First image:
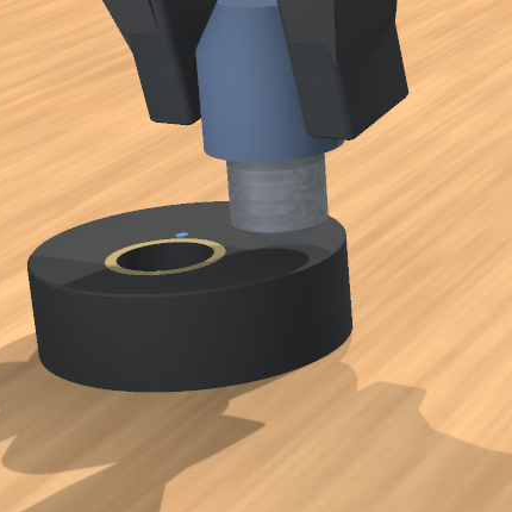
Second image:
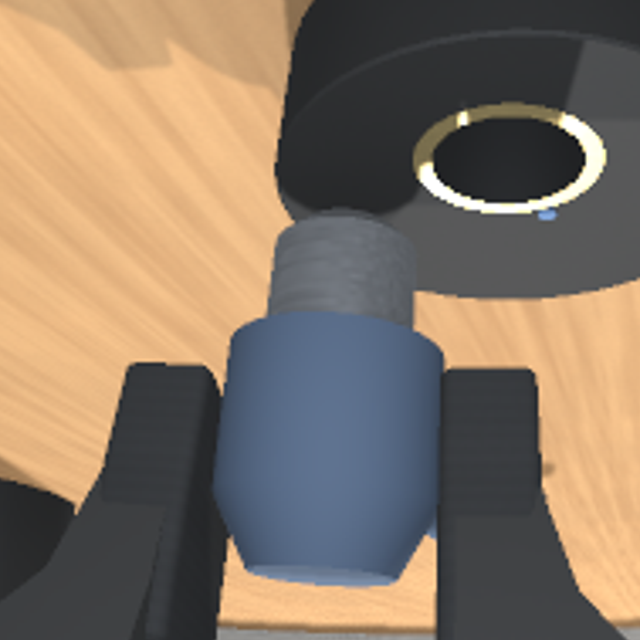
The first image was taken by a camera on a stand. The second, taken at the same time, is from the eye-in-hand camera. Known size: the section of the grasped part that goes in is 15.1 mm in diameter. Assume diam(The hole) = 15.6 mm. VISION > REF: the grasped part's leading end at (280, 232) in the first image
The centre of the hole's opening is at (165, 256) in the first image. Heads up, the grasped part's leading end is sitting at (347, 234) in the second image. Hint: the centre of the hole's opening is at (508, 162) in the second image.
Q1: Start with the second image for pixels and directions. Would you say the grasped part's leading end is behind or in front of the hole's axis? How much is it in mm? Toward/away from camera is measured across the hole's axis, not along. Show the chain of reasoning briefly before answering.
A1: The second image: leading end at (347, 234), hole at (508, 162)
The first image: leading end at (280, 232), hole at (165, 256)
Let g be the gap along the axis, d the offset away from the second image's camera, and s the offset to the right in the second image
s ≈ -16.4 mm
In the second image it looks 7.0 mm out along the axis: 0.83 g + 0.56 d + 0.06 s = 7.0
In the first image it looks 18.1 mm across the axis (right is positive): 0.71 d - 0.7 s = 18.1
Solving: g = 3.3 mm, d = 9.3 mm
Answer: behind, 9.3 mm
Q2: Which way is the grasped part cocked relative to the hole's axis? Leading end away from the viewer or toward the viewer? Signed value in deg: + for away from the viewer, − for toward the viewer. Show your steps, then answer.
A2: Leading end at (347, 234)
30 mm back along its center line: (325, 514)
If it were straight, that would be at (330, 514)
The difference has a component of 0.1 px away from the viewer
At about 2.34 px/mm, that's 0.1 / 2.34 = 0.0 mm
Its back end leans asin(0.0 / 30) = 0° that way
Answer: 0
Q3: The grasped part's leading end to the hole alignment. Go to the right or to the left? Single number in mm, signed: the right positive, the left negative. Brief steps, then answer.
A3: Leading end at (347, 234), hole at (508, 162)
Gap along the axis ≈ 3.4 mm
Pushed straight in, it lands at (350, 206)
Its miss has a component of 157.5 px to the left
Scale that way ≈ 9.62 px/mm
Offset = 157.5 / 9.62 = 16.4 mm
Answer: +16.4
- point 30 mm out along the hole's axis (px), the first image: (145, 67)
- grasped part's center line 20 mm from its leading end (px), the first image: (271, 104)
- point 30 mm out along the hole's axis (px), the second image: (515, 457)
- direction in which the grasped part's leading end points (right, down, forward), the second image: [0.02, -0.88, 0.47]
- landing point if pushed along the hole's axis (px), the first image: (282, 253)
